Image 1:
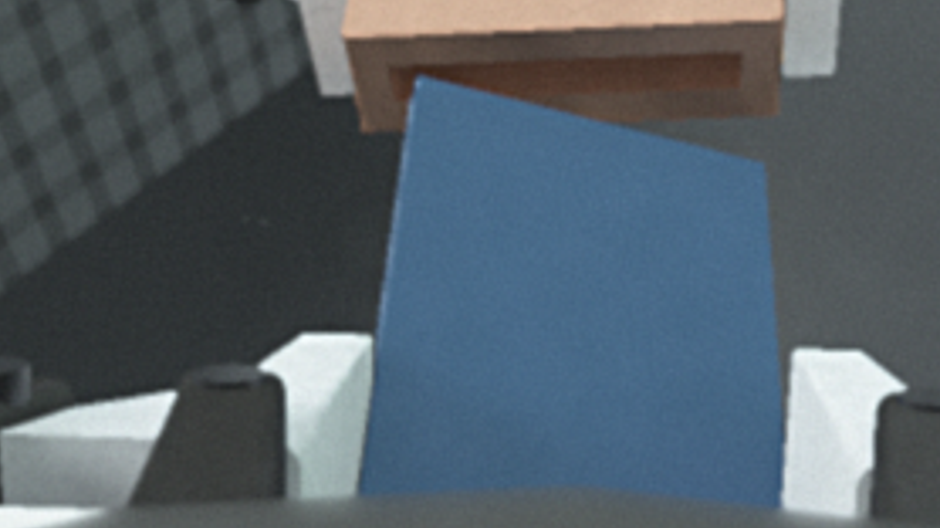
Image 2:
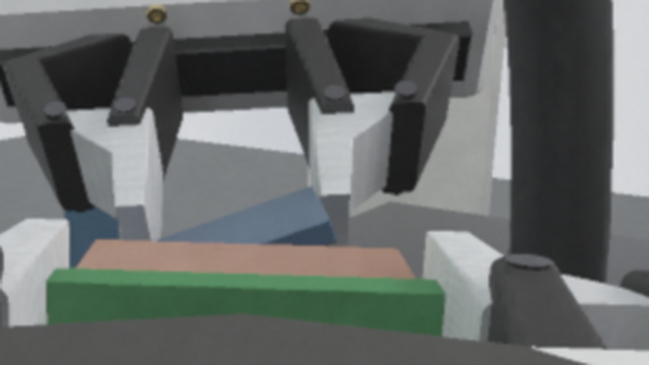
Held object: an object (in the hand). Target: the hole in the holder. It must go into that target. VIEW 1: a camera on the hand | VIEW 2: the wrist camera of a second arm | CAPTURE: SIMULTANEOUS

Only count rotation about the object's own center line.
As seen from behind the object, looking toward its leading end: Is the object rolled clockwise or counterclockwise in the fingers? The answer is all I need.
Clockwise
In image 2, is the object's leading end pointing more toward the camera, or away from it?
Toward
